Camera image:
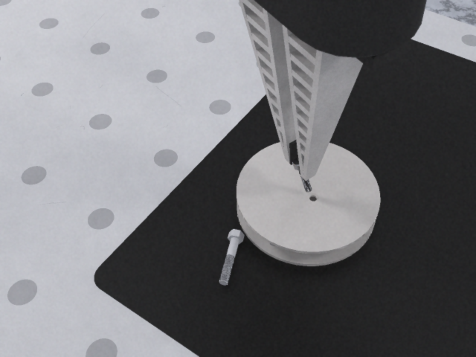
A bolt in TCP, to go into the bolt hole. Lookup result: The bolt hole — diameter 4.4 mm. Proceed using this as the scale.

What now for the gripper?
Swing the bolt's upper end 20° right and 9° to the near side, pivoting on its tip. Shift the bolt 0.32 cm right and 0.14 cm to the near side. Then slide it straight in.

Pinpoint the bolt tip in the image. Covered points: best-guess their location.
(308, 190)

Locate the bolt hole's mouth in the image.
(313, 197)

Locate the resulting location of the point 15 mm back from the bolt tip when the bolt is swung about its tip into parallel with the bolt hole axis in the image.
(311, 173)

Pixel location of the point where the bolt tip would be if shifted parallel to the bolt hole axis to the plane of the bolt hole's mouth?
(308, 194)

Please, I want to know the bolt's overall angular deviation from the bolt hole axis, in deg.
22°
